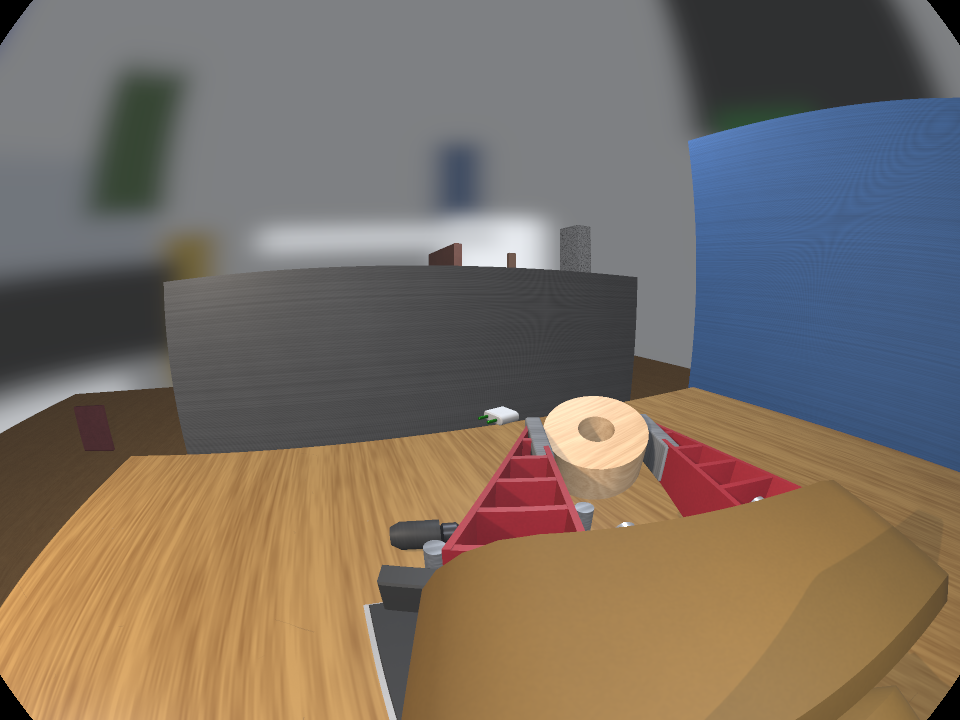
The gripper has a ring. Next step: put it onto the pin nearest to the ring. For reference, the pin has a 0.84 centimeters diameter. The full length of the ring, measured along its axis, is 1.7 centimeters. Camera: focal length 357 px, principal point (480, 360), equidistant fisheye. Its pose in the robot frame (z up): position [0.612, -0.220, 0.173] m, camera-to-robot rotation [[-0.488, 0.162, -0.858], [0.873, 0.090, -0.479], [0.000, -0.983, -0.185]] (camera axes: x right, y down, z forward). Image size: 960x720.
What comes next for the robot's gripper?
Tilt the ring's tail end 21° away from the viewer, pivoting on its lower end. Shift the ring 4 mm toward the viewer. Then push it straight on.
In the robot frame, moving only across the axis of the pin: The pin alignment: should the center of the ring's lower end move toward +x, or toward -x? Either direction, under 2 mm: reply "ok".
+x
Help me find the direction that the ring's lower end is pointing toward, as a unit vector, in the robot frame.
[-0.36, -0.07, -0.93]
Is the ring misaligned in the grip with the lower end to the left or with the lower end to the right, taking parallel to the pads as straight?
Right
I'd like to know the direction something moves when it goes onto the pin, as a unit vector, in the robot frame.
[0.00, 0.00, -1.00]
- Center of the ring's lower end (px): (592, 460)
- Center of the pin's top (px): (584, 507)
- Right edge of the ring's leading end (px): (640, 464)
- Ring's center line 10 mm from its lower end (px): (594, 442)
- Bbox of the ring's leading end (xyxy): [543, 427, 640, 499]
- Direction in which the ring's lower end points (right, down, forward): [0.12, 0.85, 0.51]
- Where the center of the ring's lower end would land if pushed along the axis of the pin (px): (586, 502)
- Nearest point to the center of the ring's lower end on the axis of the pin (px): (590, 464)
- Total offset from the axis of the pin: 4 mm
